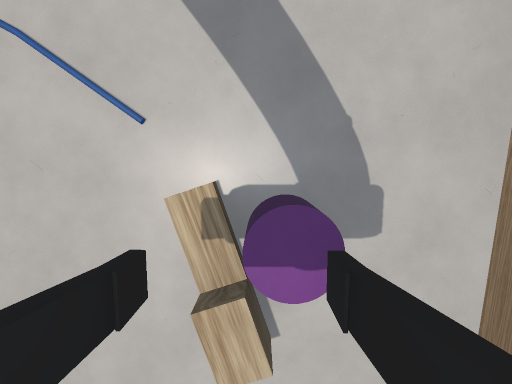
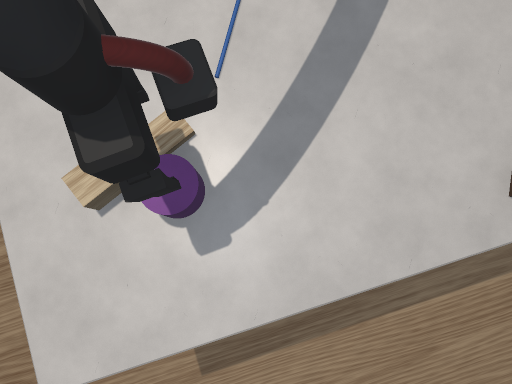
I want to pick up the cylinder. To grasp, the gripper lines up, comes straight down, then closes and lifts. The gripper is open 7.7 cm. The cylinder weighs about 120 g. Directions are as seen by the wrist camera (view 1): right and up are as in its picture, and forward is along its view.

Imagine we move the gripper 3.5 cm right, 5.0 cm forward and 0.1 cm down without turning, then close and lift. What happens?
It's held firmly, and lifts cleanly.

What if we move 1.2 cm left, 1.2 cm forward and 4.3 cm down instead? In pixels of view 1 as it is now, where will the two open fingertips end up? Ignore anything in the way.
[134, 355] and [294, 357]
